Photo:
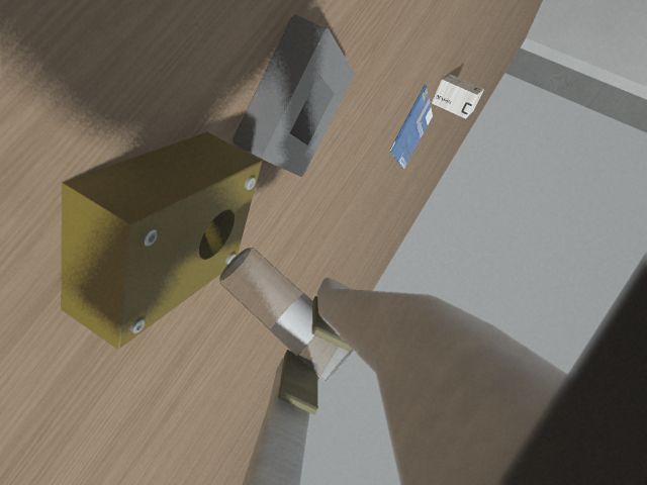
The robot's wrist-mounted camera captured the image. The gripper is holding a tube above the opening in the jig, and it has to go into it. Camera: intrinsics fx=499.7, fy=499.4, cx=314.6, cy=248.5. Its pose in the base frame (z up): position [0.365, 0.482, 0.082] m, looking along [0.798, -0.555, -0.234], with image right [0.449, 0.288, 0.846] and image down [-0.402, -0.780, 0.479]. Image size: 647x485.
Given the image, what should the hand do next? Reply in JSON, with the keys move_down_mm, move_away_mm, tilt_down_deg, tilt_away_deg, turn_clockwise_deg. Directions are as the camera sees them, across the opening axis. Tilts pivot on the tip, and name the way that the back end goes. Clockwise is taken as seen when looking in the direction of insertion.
{"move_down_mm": -4.6, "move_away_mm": 2.5, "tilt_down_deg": -11, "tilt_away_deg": -7, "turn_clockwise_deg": 0}
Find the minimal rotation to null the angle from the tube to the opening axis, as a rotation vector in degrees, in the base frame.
[-13, 2, 0]
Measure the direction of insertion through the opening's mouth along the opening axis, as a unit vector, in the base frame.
[0.00, 0.00, -1.00]
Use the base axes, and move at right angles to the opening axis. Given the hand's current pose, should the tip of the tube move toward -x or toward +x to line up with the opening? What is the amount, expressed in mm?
+x, 4.9 mm
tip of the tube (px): (235, 264)
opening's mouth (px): (217, 234)
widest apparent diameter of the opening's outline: 57 px
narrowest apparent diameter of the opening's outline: 23 px
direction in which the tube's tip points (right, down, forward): [-0.74, -0.66, 0.13]
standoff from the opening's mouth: 10.5 mm
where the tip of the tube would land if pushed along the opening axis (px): (206, 246)
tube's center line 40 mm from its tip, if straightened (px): (356, 336)
